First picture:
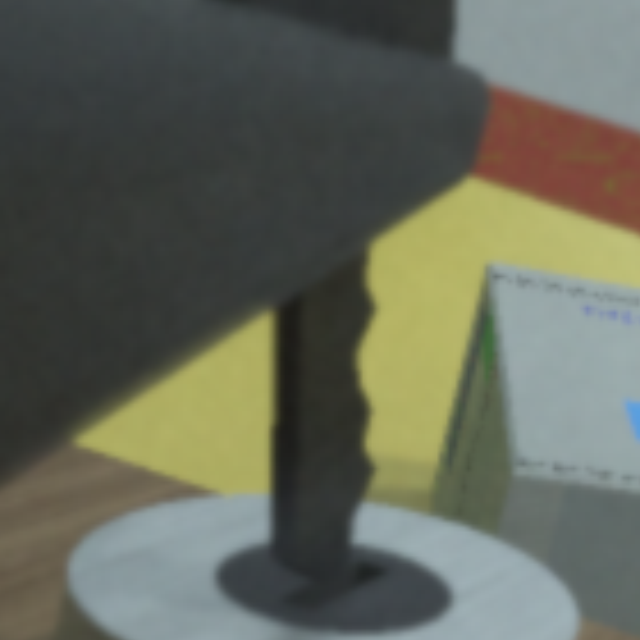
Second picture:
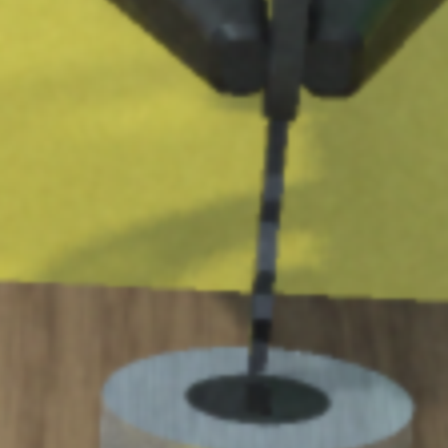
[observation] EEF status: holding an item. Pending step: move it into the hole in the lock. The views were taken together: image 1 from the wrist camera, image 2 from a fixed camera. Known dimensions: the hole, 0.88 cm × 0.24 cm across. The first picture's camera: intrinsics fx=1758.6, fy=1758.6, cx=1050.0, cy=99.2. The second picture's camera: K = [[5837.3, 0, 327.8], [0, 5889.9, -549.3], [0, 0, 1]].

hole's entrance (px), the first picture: (336, 585)
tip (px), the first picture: (325, 568)
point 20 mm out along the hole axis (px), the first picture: (410, 278)
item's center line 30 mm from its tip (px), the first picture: (336, 110)
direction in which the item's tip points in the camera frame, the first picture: [-0.15, 0.94, 0.32]
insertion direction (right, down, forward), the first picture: [-0.25, 0.97, 0.06]
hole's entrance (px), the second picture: (258, 399)
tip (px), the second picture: (256, 372)
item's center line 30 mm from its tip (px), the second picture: (284, 58)
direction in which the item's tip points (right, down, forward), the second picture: [-0.09, 0.99, -0.10]
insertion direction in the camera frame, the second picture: [-0.06, 0.98, 0.18]
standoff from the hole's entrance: 1.9 mm
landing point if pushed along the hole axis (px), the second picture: (254, 391)
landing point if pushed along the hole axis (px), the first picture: (318, 597)
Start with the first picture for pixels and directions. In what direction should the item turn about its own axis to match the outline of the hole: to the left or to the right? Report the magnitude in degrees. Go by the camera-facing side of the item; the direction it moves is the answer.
0°
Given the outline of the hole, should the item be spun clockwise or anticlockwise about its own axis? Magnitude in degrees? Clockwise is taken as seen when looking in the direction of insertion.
0°
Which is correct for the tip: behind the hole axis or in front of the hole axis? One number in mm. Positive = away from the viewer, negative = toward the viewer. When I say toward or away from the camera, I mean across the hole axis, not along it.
-2.2
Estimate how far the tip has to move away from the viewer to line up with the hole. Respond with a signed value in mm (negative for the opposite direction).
2.2
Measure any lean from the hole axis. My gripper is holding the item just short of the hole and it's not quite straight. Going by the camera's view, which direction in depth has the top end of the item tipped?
Toward the camera
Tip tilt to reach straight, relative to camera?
13° toward the camera.
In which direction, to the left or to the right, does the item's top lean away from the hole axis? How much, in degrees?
left, 10°
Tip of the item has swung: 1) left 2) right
2
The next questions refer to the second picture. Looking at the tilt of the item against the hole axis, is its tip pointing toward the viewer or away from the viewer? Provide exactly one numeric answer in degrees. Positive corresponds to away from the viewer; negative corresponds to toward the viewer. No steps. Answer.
-16
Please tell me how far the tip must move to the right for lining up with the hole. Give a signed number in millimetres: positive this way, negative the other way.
0.3
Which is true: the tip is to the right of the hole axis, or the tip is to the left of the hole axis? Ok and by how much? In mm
left, 0.3 mm
